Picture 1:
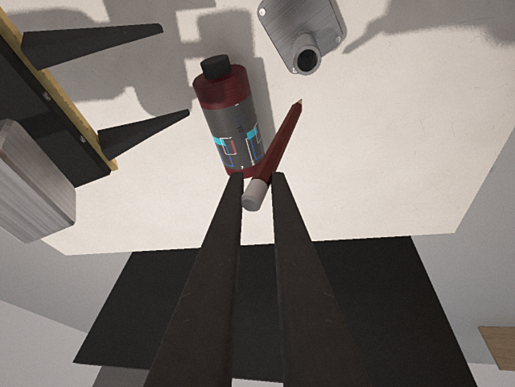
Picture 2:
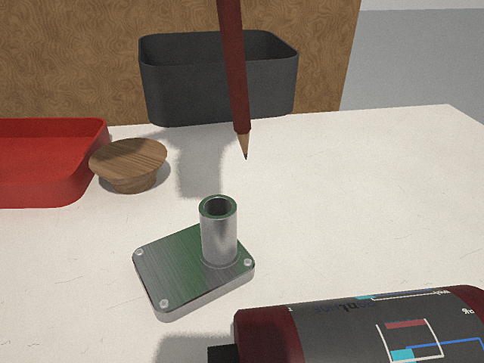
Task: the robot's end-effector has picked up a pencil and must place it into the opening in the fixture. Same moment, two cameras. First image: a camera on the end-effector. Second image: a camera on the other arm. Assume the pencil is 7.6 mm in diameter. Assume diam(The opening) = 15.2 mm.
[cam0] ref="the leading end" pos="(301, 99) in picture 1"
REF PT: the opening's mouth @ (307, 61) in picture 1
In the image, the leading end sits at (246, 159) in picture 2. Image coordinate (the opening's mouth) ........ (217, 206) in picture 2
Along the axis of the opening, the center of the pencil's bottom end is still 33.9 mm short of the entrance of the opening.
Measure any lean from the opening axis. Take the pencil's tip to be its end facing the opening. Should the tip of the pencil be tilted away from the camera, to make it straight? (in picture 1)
No

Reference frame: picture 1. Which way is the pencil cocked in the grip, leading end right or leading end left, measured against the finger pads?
Right

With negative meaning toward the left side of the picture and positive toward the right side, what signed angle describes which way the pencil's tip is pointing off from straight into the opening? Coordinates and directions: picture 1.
+9.8°

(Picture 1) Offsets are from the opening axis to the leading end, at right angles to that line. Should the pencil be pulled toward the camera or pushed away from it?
pulled

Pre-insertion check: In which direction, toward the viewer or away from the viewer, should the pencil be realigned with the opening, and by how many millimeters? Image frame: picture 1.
Toward the viewer, 13.5 mm
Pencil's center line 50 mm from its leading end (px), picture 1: (287, 127)
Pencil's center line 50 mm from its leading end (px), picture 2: (234, 59)
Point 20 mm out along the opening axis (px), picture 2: (216, 176)
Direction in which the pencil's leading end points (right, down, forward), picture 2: [0.09, 0.66, 0.74]
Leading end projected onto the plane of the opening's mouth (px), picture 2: (244, 212)
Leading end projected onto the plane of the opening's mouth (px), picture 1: (299, 81)

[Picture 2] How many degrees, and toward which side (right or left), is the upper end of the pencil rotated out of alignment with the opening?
6.2° to the left

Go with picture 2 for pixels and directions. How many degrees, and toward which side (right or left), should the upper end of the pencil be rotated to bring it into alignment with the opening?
6.2° to the right
